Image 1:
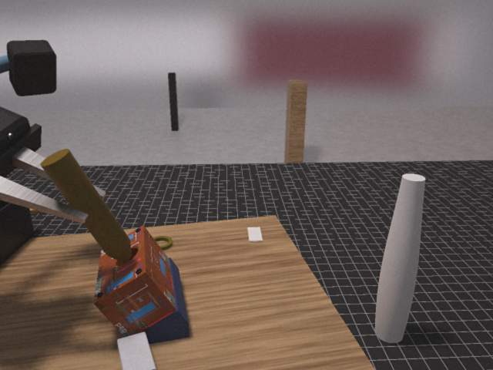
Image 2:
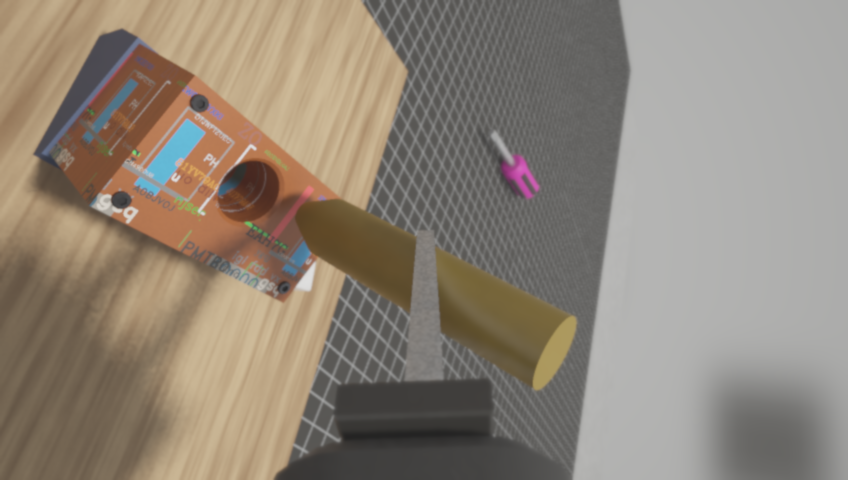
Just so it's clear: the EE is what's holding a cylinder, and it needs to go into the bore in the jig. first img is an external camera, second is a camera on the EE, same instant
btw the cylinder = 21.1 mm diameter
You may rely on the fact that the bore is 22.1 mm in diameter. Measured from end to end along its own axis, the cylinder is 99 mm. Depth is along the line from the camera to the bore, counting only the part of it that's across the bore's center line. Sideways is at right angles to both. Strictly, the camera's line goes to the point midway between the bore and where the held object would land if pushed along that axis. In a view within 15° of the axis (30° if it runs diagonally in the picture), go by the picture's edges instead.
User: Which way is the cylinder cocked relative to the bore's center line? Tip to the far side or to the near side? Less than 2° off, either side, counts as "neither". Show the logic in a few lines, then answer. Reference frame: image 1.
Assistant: If it were straight, the cylinder would be seen about 65° from end-on
It's seen about 59° from end-on
Its tail end leans 65 - 59 = 6° to the near side, so its tip points to the far side
=> far side

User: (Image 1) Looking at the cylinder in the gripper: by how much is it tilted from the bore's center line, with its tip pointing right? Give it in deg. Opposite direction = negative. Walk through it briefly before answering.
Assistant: Tip at (126, 257)
50 mm back along its center line: (92, 211)
If it were straight, that would be at (88, 211)
The difference has a component of 4.0 px right
At about 1.41 px/mm, that's 4.0 / 1.41 = 2.8 mm
Its tail end leans asin(2.8 / 50) = 3° that way, so its tip points left
=> -3

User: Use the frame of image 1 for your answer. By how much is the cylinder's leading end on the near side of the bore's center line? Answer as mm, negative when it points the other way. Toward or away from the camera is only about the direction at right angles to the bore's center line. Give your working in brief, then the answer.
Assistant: Image 1: tip at (126, 257), bore at (126, 255)
Image 2: tip at (306, 214), bore at (251, 193)
Let g be the gap along the axis, d the offset away from image 1's camera, and s the offset to the right in image 1
s ≈ -1.0 mm
In image 1 it looks -1.3 mm out along the axis: 0.91 g + 0.41 d = -1.3
In image 2 it looks 18.6 mm out along the axis: 0.58 g - 0.76 d - 0.3 s = 18.6
Solving: g = 7.0 mm, d = -18.7 mm
=> 18.7
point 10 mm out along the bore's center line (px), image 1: (119, 247)
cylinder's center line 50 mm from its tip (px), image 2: (412, 273)
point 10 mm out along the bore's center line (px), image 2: (266, 204)
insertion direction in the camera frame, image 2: [-0.67, -0.42, 0.61]
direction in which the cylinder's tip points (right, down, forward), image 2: [-0.76, -0.38, 0.53]
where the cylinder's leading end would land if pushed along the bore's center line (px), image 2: (295, 206)
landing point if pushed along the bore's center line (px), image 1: (131, 264)

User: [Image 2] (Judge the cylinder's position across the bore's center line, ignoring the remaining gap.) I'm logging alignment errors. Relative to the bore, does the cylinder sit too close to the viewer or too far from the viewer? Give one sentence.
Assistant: It sits too far from the viewer.

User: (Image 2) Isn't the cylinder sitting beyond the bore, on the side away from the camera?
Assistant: Yes
